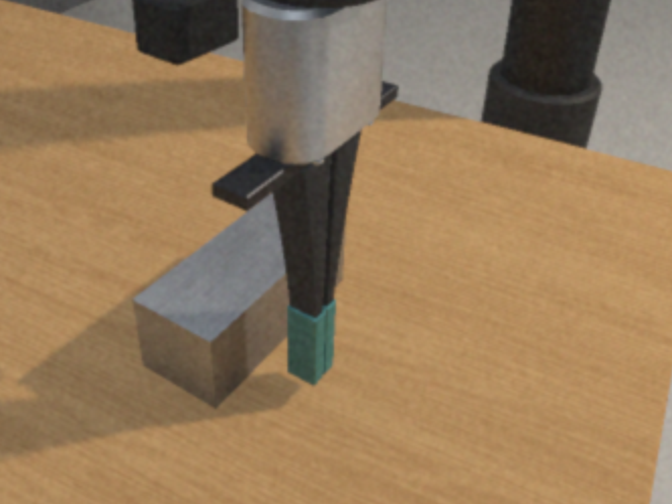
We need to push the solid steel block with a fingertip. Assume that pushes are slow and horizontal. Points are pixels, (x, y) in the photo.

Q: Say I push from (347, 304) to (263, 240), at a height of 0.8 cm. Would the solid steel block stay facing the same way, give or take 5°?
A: No.

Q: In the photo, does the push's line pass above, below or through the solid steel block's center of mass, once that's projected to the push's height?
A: Above it

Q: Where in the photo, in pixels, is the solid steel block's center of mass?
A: (248, 289)

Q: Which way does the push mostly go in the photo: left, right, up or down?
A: left
